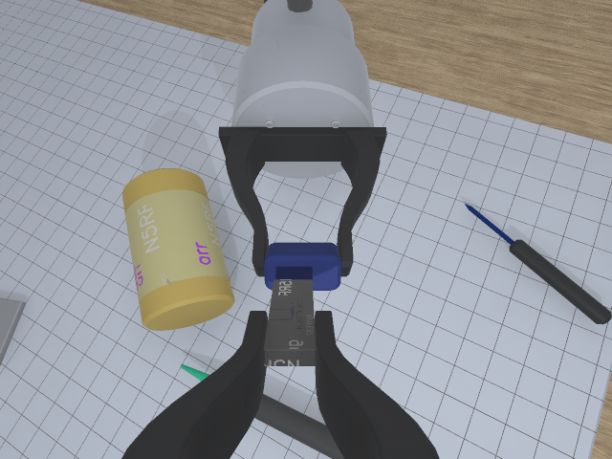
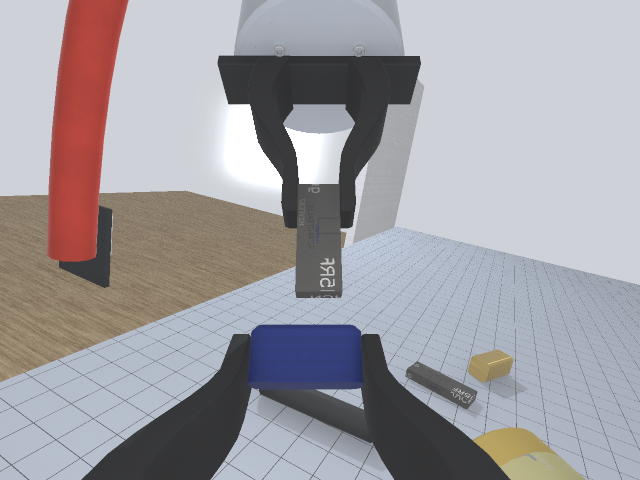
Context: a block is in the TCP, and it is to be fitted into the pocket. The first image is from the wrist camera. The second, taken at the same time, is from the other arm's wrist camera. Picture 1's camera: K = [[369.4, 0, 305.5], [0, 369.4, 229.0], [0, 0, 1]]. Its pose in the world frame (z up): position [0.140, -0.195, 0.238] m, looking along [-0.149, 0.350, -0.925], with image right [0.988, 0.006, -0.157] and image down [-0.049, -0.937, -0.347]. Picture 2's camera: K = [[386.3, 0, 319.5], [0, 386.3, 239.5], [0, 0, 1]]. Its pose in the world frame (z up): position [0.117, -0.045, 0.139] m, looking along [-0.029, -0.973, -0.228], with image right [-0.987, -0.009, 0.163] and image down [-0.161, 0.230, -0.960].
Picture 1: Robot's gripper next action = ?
It's lined up and straight, so slide it straight in.
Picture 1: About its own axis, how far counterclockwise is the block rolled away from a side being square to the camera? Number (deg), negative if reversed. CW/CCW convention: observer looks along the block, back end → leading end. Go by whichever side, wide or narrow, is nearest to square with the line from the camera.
2.9
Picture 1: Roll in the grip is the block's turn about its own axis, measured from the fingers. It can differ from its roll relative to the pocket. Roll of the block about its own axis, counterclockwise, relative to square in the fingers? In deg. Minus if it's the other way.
0.0
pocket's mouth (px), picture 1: (293, 273)
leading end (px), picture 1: (293, 286)
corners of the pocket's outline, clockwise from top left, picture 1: (275, 266), (312, 266), (312, 280), (275, 280)
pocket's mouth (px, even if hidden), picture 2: (318, 329)
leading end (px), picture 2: (318, 295)
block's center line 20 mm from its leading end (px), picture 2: (318, 241)
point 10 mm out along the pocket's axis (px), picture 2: (318, 299)
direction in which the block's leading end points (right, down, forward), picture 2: [0.00, 0.88, -0.47]
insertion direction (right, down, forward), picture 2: [0.00, 0.88, -0.47]
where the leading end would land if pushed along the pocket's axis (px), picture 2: (318, 329)
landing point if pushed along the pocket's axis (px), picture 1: (293, 273)
